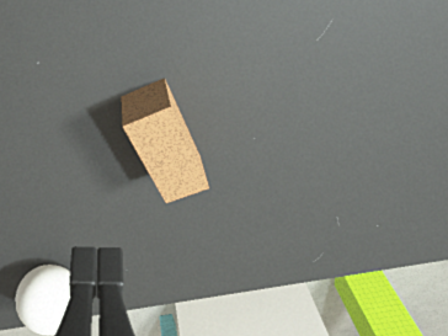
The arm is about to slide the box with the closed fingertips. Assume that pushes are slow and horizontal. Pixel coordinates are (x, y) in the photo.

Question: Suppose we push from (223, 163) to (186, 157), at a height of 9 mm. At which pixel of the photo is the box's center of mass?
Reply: (165, 142)

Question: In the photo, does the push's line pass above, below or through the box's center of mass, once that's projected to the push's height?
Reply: Below it

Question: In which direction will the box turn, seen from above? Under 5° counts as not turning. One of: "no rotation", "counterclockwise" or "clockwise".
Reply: clockwise
